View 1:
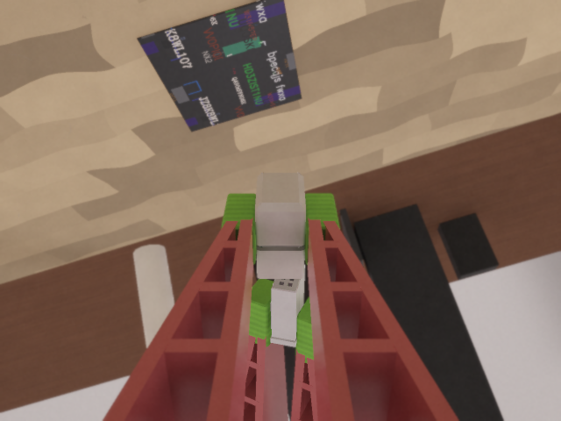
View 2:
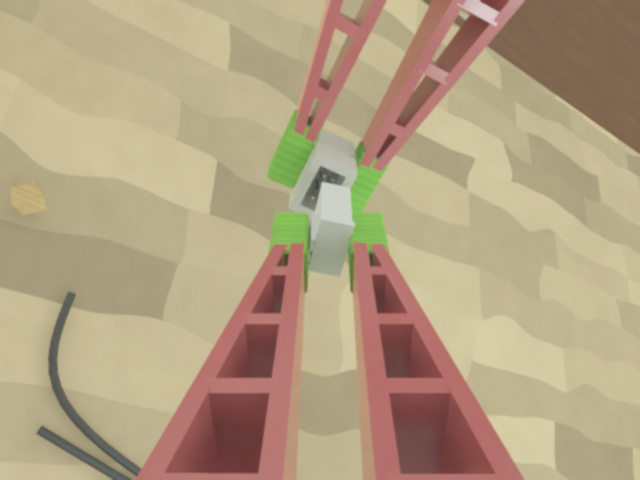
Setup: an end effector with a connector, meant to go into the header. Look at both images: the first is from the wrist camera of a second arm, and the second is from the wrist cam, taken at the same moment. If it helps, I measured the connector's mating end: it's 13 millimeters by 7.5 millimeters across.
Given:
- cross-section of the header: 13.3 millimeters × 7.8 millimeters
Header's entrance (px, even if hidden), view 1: [280, 257]
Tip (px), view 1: [288, 275]
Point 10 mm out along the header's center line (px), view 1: [280, 283]
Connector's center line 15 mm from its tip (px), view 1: [288, 311]
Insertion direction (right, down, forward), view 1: [0.00, -0.83, -0.56]
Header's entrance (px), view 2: [322, 191]
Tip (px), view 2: [330, 205]
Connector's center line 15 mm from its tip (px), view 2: [330, 233]
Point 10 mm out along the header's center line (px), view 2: [322, 207]
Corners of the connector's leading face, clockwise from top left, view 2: [322, 181], [349, 187], [338, 229], [311, 223]
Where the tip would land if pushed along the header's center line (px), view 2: [330, 194]
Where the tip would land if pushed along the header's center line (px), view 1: [288, 257]
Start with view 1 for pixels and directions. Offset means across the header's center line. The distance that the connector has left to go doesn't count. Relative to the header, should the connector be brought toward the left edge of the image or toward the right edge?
It should be brought toward the left edge.
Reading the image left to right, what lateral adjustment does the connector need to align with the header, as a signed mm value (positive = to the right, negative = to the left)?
-2.4 mm
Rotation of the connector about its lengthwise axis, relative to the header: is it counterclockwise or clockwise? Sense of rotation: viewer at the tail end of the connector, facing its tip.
Counterclockwise
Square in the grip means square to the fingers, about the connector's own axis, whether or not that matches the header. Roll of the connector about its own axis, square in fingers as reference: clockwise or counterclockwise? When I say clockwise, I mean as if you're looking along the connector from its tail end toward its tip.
Clockwise
